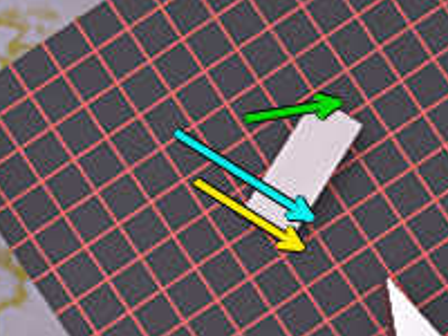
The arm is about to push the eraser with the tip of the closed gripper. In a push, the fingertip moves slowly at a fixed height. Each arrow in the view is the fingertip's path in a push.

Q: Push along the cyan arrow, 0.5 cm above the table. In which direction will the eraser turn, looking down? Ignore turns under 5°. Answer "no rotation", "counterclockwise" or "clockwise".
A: counterclockwise
